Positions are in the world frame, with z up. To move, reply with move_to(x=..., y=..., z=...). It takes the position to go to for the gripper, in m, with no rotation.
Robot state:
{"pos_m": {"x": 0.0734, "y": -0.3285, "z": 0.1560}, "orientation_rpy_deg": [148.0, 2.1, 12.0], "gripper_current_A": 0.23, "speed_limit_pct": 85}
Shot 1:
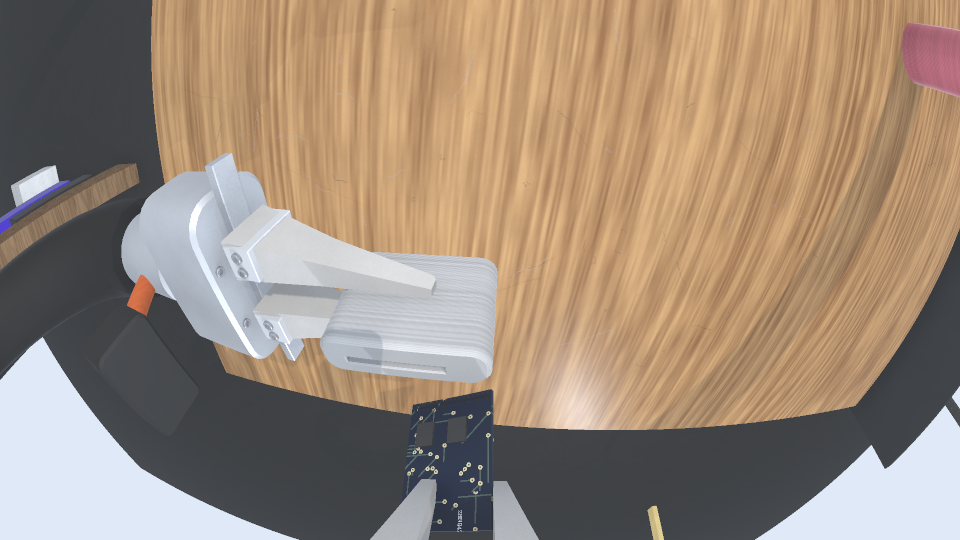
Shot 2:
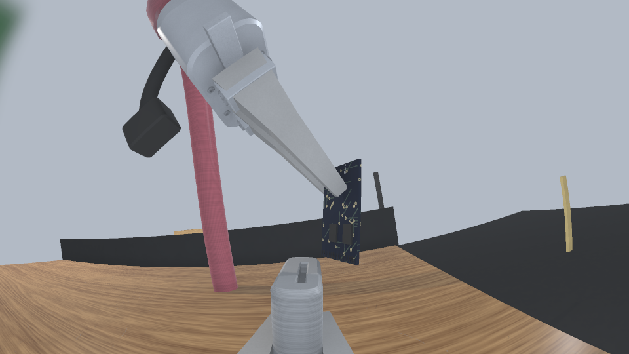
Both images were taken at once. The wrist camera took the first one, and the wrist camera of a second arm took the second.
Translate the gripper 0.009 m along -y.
move_to(x=0.0734, y=-0.3375, z=0.1560)
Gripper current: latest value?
0.23 A
